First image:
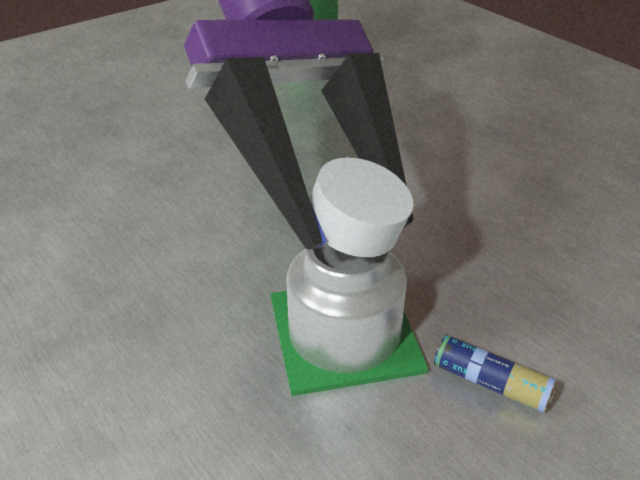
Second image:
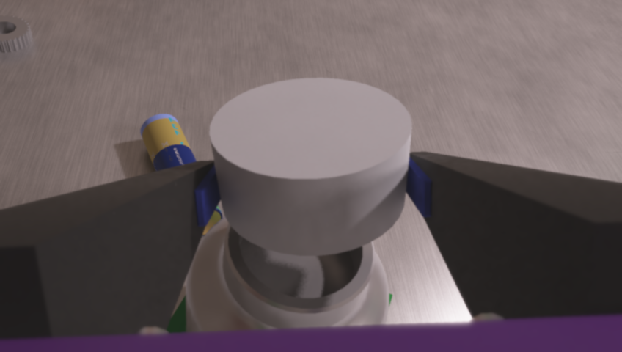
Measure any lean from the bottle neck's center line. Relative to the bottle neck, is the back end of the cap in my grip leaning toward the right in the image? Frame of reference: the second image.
No
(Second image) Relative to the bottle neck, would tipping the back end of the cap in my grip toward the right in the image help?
Yes
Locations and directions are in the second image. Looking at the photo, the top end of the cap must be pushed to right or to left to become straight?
right
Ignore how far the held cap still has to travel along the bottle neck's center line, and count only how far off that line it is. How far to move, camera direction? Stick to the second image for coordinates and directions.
3 mm toward the camera.
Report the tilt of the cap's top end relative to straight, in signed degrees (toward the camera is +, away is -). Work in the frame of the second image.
-9.1°
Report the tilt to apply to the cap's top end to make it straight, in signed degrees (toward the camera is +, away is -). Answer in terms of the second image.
+9.1°
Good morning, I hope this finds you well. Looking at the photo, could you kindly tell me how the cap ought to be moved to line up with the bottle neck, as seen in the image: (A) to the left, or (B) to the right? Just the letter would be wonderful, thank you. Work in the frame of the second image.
B
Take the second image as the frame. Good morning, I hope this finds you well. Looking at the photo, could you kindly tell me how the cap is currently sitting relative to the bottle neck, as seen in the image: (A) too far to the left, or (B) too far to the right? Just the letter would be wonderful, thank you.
A
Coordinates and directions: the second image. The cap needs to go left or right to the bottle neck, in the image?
Right
